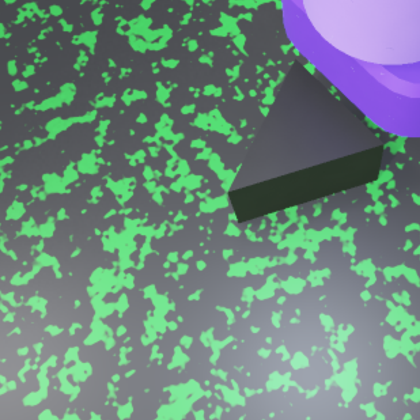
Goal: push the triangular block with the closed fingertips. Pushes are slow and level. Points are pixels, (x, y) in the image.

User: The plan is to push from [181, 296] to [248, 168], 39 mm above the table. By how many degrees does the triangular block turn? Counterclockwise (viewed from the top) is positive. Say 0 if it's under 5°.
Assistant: -11
